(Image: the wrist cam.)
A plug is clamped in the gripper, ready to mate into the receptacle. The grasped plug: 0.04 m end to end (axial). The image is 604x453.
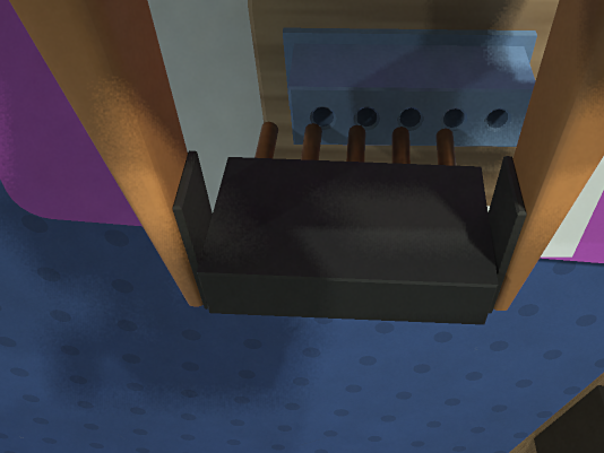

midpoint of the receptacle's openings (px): x=410, y=119
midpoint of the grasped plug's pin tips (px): x=357, y=132
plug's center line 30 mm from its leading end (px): x=349, y=250
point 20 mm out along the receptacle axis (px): x=416, y=191
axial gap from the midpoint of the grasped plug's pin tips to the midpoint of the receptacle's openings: 2 mm
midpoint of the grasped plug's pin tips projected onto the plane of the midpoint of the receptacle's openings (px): x=357, y=126
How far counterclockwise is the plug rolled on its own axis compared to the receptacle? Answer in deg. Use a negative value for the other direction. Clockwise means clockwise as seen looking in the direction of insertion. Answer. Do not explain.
0
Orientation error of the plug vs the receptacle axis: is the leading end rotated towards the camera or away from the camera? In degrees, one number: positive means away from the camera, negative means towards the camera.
0
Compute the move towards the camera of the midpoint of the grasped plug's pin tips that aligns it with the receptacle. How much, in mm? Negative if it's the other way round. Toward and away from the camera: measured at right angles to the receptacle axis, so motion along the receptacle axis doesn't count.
1
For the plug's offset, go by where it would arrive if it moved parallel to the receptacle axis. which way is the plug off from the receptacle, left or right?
left
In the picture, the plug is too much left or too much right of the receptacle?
Too much left
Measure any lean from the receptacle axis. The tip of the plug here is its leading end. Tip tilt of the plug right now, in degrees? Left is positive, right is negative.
-2°
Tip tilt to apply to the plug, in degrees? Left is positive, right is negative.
+2°
